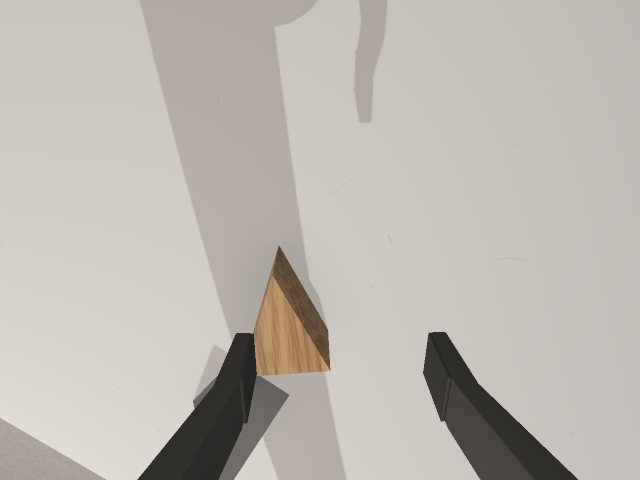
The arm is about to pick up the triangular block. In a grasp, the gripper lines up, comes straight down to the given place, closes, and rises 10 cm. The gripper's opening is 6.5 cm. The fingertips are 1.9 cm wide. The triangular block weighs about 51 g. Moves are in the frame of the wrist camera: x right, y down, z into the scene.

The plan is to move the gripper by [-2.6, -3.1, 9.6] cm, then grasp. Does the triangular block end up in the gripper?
Yes.

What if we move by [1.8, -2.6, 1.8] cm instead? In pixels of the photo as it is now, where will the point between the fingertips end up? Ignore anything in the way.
[381, 280]

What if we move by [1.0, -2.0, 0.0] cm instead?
[368, 300]
